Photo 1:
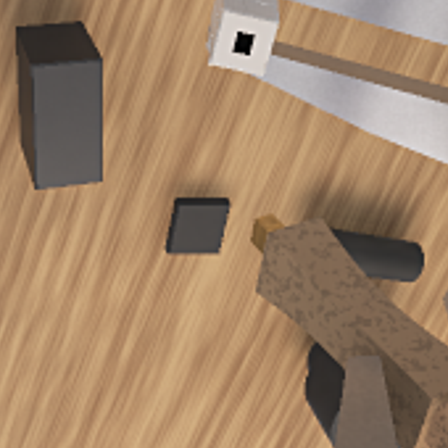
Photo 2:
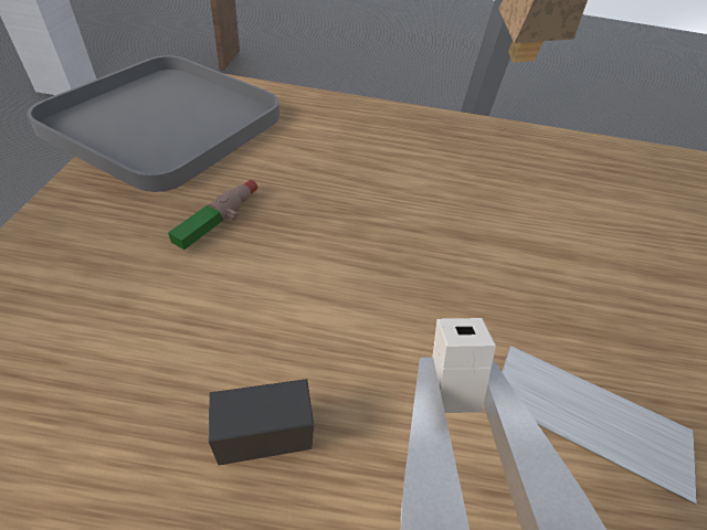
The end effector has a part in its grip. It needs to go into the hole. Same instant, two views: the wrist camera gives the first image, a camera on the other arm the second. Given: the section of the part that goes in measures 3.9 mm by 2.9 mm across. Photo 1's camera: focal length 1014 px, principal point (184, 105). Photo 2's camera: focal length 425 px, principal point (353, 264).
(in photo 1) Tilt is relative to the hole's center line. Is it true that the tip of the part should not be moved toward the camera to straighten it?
Yes

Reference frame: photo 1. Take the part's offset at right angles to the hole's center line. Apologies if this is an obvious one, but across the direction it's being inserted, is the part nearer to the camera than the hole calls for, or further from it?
nearer

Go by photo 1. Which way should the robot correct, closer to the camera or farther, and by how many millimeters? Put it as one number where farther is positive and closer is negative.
+0.9 mm

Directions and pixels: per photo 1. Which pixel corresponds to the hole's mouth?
(243, 43)

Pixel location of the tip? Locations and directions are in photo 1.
(260, 226)

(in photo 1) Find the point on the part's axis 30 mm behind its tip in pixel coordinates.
(407, 375)

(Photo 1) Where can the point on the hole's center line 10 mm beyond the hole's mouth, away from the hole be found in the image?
(244, 66)

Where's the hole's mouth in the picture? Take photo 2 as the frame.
(465, 330)

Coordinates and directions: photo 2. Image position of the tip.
(520, 56)

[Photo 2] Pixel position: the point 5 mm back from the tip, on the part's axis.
(532, 30)

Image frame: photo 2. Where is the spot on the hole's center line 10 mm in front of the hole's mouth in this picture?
(470, 297)

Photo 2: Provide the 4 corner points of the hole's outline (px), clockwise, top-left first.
(454, 326), (472, 326), (476, 334), (458, 335)

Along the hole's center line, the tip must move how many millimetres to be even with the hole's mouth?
62.3 mm

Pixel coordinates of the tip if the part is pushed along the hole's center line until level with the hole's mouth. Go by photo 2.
(472, 334)

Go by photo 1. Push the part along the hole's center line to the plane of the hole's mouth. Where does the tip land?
(252, 39)

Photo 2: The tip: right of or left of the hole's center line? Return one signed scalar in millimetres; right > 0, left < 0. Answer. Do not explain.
1.8

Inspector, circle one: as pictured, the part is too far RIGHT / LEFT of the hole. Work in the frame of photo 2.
Right

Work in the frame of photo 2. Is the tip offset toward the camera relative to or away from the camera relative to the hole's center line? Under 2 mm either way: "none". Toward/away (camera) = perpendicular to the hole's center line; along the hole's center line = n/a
none

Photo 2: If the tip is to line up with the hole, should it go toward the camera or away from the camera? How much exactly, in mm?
away, 0.8 mm
